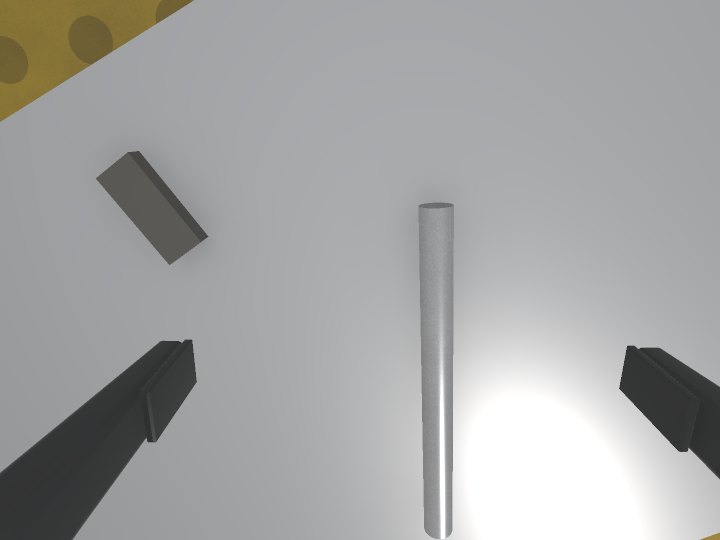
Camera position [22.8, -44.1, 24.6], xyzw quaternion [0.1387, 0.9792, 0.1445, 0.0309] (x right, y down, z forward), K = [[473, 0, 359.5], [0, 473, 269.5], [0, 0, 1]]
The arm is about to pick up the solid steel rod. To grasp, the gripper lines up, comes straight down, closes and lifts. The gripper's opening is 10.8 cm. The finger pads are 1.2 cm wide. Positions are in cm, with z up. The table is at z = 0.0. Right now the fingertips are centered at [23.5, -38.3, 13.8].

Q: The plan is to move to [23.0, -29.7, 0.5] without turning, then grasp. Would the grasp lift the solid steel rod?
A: Yes.

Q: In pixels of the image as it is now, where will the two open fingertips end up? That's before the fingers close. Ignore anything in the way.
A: [341, 378] and [531, 381]

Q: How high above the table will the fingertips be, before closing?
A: 0.5 cm

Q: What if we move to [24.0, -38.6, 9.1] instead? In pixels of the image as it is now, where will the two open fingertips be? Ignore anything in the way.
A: [225, 292] and [536, 296]

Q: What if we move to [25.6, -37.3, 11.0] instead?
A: [177, 361] and [513, 366]
